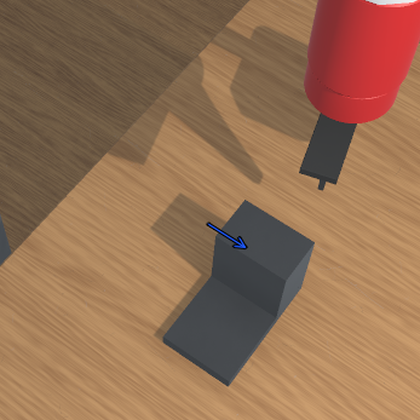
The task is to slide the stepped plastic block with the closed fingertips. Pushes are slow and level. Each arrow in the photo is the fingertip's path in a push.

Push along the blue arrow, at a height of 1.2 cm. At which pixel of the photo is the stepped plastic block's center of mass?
(251, 277)

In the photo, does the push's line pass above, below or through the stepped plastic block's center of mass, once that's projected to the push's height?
Above it

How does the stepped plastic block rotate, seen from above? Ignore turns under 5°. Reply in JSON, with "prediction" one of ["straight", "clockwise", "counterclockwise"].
{"prediction": "clockwise"}
